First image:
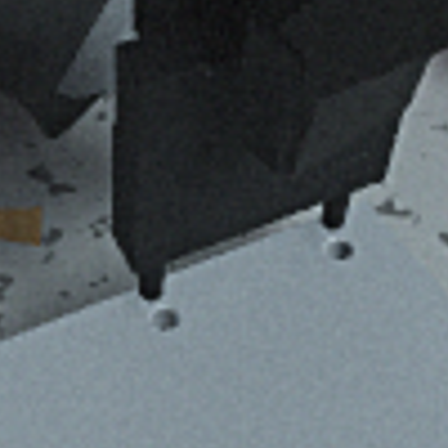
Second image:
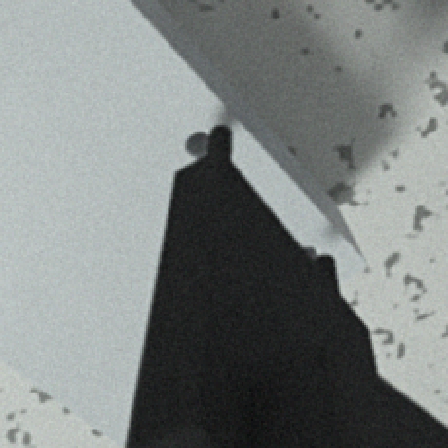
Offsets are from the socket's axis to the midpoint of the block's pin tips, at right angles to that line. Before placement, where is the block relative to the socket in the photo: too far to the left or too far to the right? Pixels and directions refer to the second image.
It's too far to the right.
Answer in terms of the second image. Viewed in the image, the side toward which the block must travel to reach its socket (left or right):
Left
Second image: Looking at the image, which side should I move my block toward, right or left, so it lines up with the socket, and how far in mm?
Left, 3.4 mm
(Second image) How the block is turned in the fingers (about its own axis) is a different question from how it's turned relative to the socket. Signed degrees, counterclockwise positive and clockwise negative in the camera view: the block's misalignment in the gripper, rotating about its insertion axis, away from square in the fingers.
-12°
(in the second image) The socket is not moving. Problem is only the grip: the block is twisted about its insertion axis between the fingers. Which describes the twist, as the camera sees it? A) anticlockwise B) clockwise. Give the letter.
B
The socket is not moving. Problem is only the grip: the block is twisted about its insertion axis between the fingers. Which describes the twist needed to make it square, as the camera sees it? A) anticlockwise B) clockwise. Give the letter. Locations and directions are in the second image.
A
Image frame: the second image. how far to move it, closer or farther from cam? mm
farther, 1.3 mm
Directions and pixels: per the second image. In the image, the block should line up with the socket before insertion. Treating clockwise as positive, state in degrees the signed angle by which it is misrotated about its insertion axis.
+3°
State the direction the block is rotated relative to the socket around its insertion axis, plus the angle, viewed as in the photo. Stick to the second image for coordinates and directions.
clockwise, 3°
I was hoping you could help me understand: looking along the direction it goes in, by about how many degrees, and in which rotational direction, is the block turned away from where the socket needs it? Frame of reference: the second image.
3° clockwise
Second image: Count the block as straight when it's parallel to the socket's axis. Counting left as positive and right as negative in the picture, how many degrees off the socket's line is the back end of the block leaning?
11°
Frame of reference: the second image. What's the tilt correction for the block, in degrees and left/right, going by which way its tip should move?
11° left
